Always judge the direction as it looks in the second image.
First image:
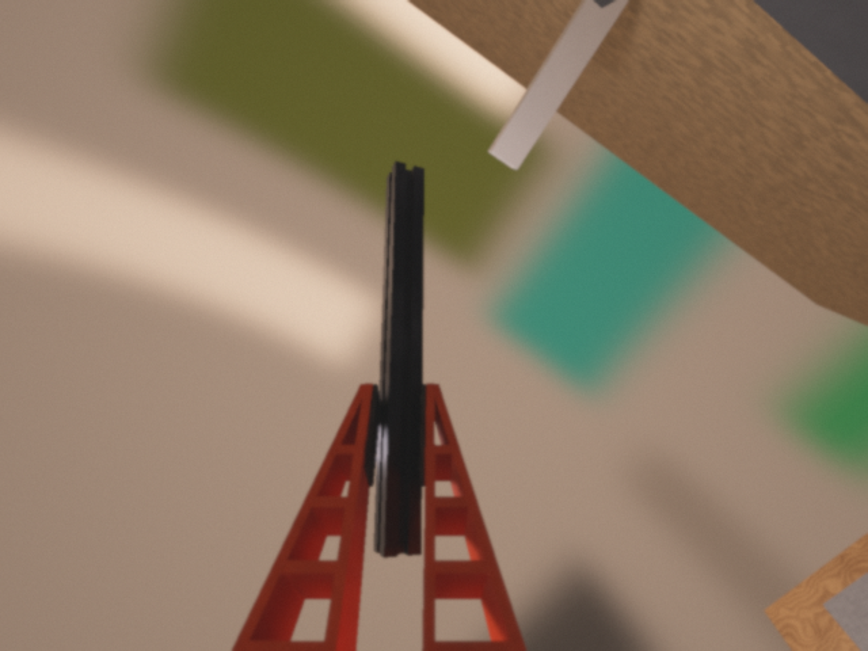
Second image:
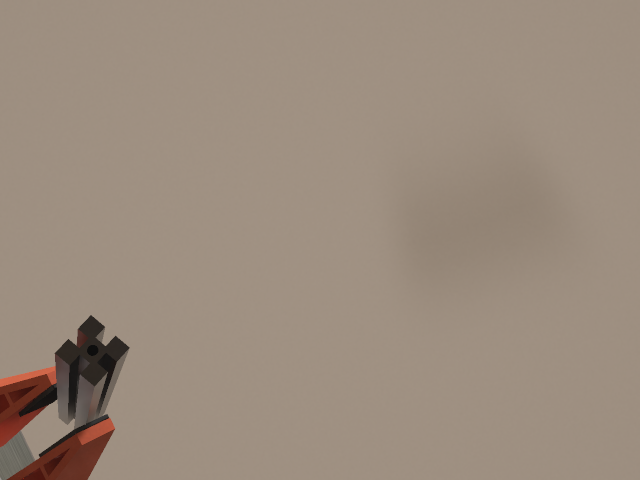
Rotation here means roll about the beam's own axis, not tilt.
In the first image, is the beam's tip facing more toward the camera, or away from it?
Away
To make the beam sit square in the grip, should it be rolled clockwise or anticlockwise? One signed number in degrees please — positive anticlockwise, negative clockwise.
-22.3
